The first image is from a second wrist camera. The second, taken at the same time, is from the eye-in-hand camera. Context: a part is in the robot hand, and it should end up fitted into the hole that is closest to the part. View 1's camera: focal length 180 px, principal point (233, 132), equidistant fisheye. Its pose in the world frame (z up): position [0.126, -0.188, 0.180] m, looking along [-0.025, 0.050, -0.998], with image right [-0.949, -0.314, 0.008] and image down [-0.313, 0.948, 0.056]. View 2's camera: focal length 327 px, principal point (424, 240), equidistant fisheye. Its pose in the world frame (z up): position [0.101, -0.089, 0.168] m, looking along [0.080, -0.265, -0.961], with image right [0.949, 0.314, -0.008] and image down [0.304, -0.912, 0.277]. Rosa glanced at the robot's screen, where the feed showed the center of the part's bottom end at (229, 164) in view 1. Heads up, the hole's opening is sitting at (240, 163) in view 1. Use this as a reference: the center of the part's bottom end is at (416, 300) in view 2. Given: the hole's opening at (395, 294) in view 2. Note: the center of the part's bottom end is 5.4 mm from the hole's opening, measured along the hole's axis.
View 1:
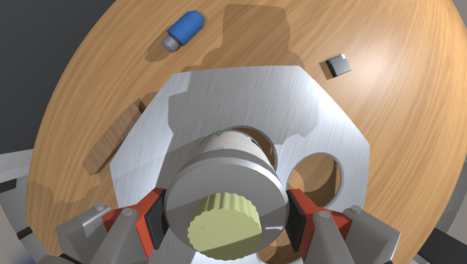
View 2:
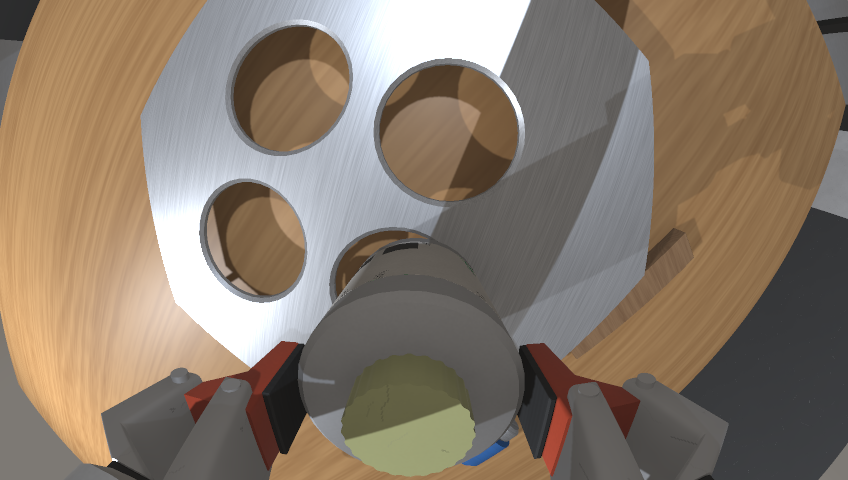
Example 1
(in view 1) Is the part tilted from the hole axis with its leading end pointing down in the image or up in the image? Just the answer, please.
up
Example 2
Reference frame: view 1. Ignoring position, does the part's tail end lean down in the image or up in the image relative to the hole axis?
down
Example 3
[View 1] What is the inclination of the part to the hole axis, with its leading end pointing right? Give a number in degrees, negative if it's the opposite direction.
0
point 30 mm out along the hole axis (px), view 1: (242, 172)
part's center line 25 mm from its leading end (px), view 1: (228, 176)
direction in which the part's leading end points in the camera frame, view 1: [0.00, -0.17, 0.99]
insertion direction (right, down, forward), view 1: [-0.01, -0.06, 1.00]
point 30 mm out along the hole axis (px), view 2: (389, 327)
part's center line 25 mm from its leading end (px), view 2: (414, 322)
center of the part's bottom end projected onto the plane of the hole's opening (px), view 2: (416, 295)
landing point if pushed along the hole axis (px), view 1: (229, 162)
